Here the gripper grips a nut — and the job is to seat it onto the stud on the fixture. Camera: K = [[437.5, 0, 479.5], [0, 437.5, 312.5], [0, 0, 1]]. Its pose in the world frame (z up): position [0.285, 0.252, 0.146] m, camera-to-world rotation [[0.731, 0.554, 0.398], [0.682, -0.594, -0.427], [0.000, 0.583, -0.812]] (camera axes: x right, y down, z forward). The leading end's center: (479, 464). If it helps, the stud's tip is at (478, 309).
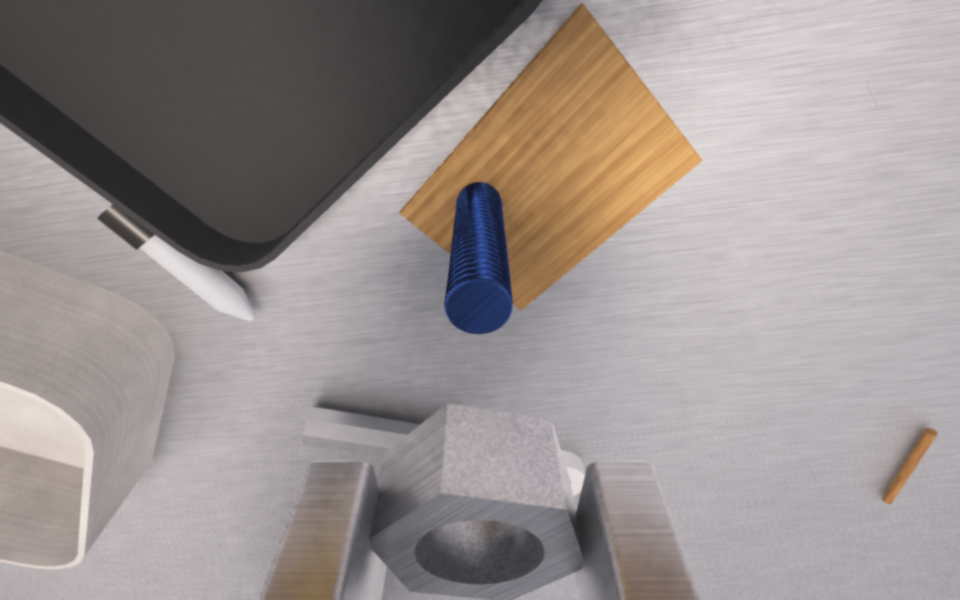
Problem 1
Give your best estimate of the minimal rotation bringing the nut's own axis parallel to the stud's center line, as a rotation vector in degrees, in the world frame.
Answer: [0, 0, 0]
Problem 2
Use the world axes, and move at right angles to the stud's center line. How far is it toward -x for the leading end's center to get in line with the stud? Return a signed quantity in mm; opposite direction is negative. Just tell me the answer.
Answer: 1.5
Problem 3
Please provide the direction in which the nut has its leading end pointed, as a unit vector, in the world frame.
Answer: [0.00, 0.00, -1.00]
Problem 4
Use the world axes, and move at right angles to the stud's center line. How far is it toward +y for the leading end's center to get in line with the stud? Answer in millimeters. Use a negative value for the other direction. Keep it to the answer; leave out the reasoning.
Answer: 1.2
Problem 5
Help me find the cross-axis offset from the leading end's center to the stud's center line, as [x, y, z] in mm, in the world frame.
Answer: [-1.5, 1.2, 0.0]
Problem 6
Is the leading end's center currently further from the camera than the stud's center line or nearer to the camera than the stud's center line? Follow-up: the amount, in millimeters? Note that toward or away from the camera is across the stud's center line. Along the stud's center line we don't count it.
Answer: 1.9 mm further
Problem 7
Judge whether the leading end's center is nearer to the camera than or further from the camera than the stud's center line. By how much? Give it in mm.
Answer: 1.9 mm further
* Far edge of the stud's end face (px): (478, 334)
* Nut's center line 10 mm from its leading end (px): (479, 527)
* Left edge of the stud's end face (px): (446, 308)
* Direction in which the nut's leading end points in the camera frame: [0.00, -0.58, 0.81]
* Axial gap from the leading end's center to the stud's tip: 39.3 mm
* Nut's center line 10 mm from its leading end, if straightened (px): (479, 527)
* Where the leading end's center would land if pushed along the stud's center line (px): (479, 315)
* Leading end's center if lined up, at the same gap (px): (477, 457)
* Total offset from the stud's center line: 1.9 mm
